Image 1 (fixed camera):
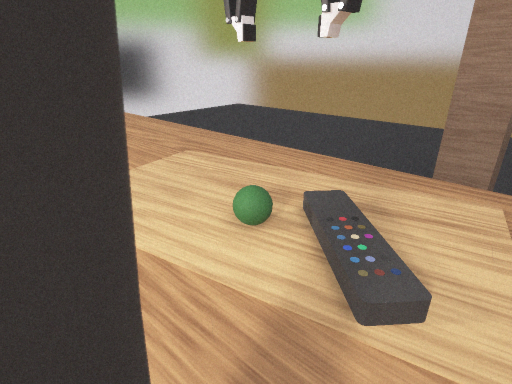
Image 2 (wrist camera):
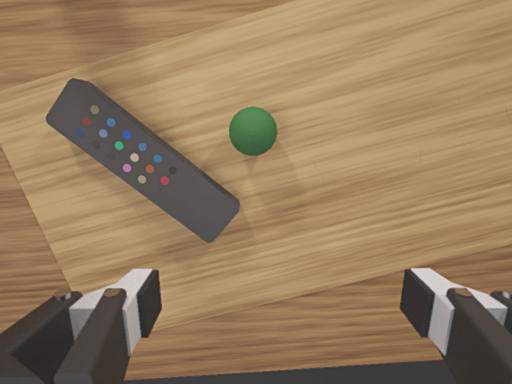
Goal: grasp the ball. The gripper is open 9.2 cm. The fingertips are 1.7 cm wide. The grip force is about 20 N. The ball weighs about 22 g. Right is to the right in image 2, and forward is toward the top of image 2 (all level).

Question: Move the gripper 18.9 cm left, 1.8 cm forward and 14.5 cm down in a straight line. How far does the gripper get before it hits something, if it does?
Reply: All the way
